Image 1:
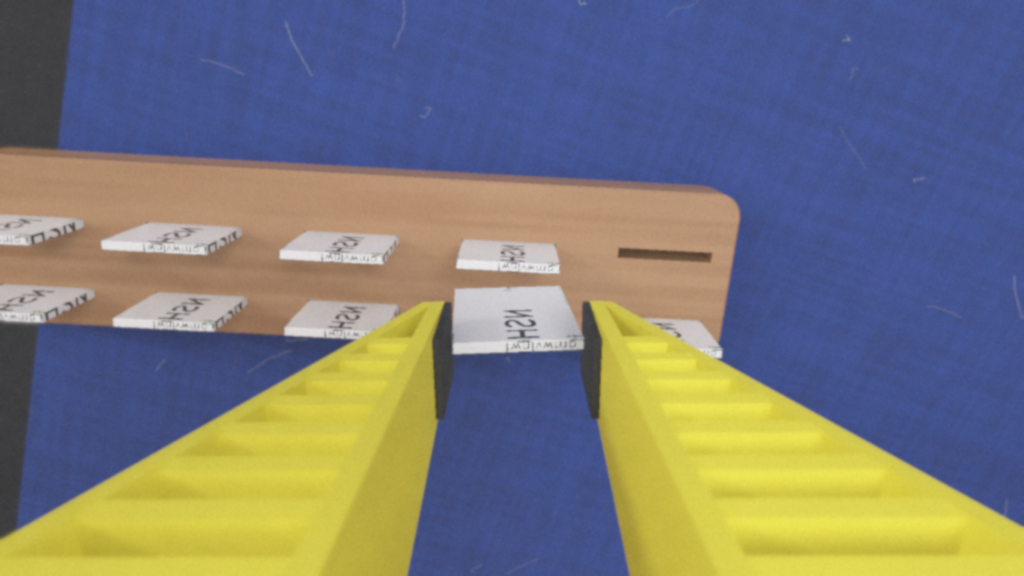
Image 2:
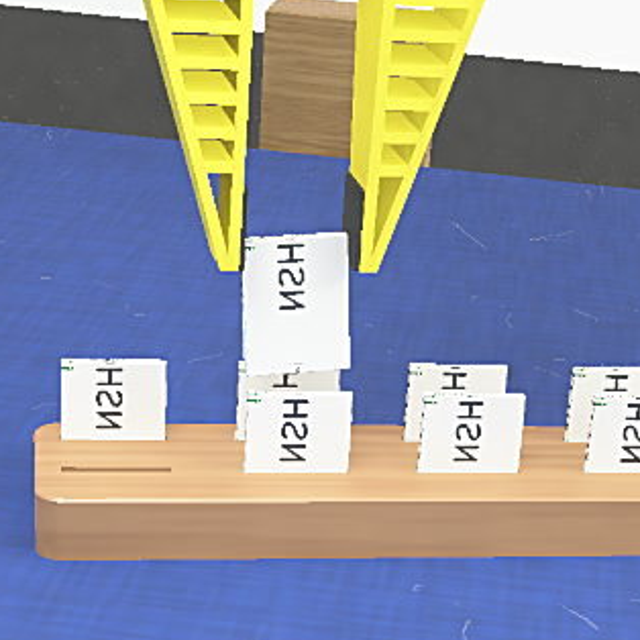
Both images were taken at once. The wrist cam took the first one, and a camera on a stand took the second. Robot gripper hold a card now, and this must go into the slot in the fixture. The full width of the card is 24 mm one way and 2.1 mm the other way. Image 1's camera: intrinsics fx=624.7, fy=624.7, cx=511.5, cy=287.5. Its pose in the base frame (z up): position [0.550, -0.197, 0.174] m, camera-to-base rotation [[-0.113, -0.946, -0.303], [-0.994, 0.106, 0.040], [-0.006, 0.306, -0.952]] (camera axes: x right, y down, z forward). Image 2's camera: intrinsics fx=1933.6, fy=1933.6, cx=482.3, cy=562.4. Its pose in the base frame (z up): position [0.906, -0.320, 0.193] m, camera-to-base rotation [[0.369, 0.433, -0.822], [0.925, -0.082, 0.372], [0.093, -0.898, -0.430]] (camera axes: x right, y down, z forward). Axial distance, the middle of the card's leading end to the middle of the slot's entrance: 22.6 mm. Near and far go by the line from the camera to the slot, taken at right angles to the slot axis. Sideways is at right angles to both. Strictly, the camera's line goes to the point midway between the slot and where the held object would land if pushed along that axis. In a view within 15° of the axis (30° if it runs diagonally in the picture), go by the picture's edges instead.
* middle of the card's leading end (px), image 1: (507, 291)
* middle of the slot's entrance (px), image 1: (664, 255)
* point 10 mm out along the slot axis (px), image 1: (674, 265)
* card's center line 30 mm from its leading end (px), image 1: (517, 342)
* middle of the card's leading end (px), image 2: (297, 371)
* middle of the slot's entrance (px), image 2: (116, 469)
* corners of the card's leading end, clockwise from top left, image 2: (244, 373), (347, 365), (349, 368), (246, 377)
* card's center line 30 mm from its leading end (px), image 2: (294, 245)
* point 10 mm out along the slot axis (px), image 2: (117, 429)
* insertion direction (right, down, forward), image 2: [-0.09, 0.90, 0.43]
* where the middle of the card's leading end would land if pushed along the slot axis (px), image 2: (292, 461)
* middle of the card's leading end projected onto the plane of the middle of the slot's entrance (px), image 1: (508, 265)

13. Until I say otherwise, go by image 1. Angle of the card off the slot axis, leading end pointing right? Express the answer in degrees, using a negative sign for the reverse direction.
-4

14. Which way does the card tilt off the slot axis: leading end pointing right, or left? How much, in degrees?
left, 4 deg

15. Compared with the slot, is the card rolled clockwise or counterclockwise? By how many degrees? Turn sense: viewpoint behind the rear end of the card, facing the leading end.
counterclockwise, 4 deg

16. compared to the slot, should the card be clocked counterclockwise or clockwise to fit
clockwise
